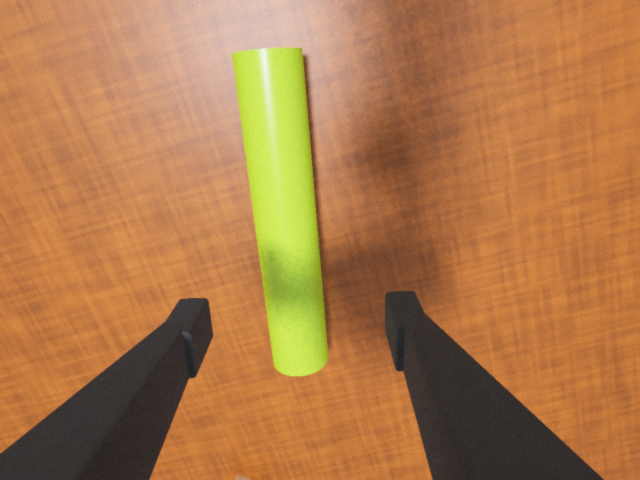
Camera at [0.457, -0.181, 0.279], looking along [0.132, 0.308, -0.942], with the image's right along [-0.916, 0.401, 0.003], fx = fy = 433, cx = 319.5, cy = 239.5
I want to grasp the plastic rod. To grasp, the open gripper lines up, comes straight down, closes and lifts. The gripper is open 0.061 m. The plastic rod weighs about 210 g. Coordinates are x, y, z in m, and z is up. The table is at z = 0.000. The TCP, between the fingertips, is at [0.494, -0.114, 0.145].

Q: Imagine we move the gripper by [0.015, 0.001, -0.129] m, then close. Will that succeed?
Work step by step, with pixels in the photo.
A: Open fingertips: [238, 225] and [333, 222]
Their height above the table: 0.016 m
Way in: clear.
The fingers overlap it by 0.023 m from their tips.
Width at the pads: 0.038 m
Once gripped, the pads press on it head-on.
Weight: about 210 g
Center of mass: [286, 224], 0.002 m horizontally from the middle of where it's gripped
The pads can hold that.
Answer: Yes

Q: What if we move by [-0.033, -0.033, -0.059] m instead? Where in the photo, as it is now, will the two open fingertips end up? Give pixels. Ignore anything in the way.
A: [271, 165] and [408, 160]

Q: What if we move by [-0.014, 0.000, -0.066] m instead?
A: [268, 239] and [392, 235]

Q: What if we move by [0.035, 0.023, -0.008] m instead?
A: [165, 385] and [319, 380]
